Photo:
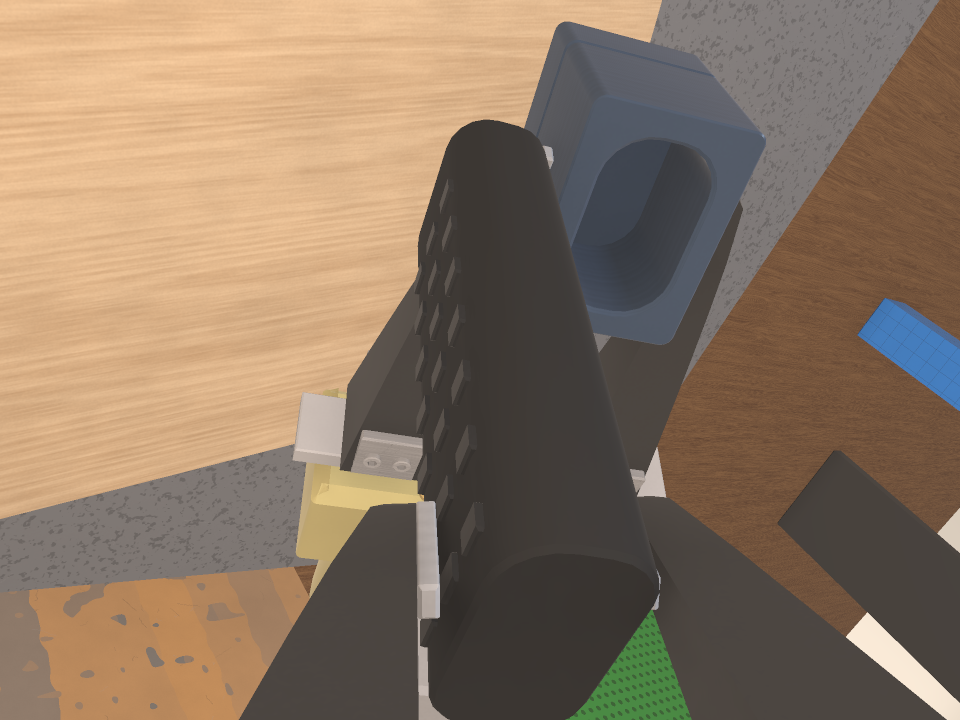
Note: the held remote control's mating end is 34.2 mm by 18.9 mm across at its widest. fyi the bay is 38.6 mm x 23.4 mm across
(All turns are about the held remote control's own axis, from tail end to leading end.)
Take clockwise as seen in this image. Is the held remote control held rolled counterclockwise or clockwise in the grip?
Clockwise

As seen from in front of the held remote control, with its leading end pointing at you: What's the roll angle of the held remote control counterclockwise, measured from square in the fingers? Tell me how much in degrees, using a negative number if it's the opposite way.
16

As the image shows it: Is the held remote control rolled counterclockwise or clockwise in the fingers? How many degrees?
16° clockwise
